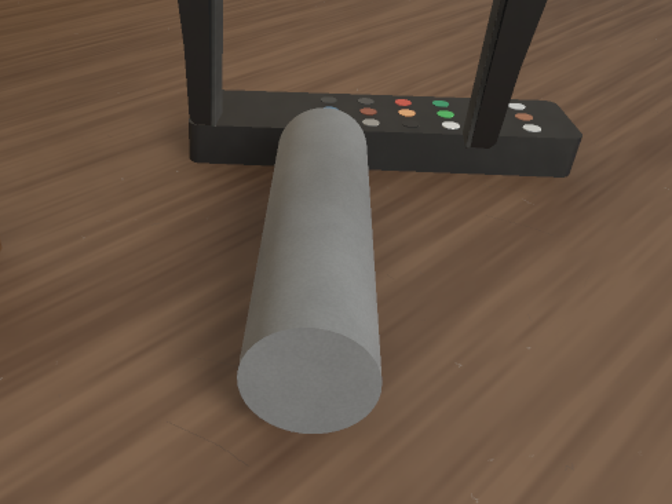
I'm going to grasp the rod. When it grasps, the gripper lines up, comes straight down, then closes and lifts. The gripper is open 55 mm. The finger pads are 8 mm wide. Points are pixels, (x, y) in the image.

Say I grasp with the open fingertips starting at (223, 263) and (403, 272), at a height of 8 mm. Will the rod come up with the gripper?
Yes
